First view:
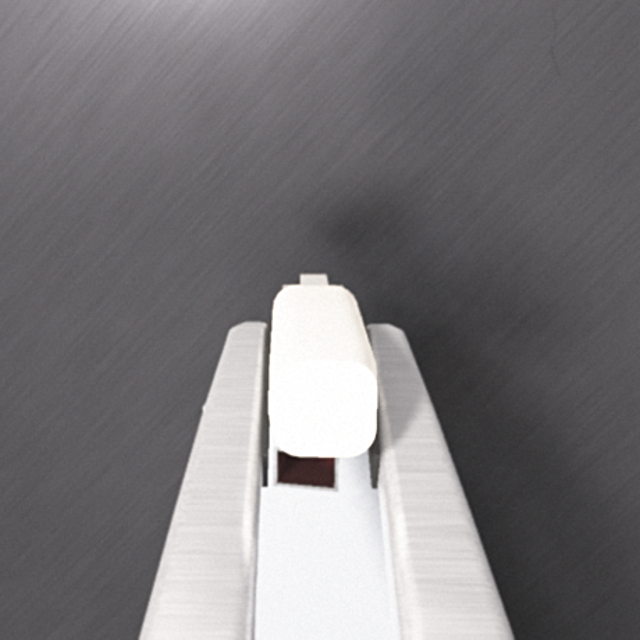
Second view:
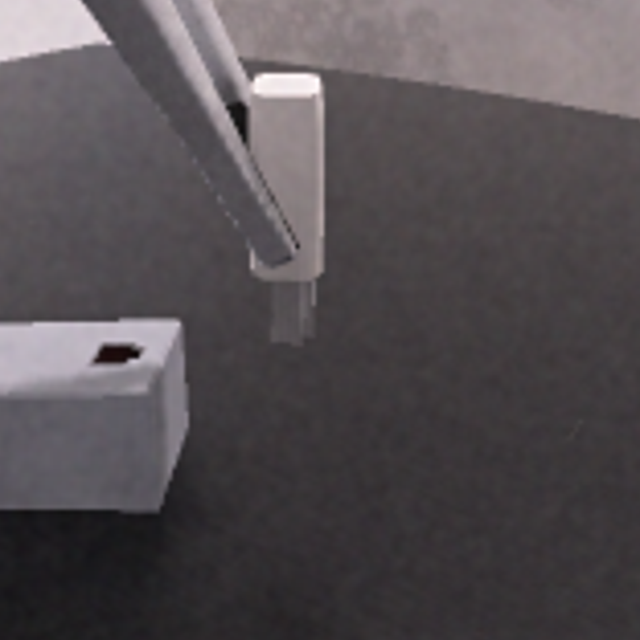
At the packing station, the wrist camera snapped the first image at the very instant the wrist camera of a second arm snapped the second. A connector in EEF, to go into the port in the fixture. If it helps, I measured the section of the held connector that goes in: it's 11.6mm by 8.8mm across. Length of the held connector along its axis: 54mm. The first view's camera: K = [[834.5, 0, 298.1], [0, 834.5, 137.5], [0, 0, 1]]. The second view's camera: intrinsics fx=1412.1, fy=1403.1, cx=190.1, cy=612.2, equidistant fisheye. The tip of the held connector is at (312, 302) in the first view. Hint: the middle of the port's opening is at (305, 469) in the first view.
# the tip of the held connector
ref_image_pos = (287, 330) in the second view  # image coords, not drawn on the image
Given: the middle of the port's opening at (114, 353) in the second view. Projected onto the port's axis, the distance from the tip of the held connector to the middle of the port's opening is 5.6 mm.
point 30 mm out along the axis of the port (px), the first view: (281, 555)
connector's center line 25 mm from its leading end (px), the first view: (317, 340)
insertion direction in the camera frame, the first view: [0.15, -0.10, 0.98]
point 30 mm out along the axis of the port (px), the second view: (102, 220)
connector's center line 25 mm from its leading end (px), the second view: (287, 221)
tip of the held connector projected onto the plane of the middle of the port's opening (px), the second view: (288, 355)
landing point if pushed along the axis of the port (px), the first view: (316, 293)
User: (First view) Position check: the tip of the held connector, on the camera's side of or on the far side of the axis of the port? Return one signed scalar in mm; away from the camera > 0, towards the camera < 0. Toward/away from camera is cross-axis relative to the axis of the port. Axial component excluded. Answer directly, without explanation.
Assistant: -36.2
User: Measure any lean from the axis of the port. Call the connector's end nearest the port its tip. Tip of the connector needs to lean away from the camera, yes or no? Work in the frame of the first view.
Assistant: No
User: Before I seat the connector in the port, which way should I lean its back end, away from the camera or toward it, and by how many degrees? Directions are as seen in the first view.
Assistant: Away from the camera, by 5 degrees.
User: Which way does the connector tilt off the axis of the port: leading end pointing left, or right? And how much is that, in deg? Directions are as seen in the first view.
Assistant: 8° left
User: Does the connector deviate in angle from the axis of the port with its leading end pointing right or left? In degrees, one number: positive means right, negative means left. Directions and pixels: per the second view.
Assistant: -1
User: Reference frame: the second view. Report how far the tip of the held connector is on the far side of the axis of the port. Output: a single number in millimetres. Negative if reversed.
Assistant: -7.2
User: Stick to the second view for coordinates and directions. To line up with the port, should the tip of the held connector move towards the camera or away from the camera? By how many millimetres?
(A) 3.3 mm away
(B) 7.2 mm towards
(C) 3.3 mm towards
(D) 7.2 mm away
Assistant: D
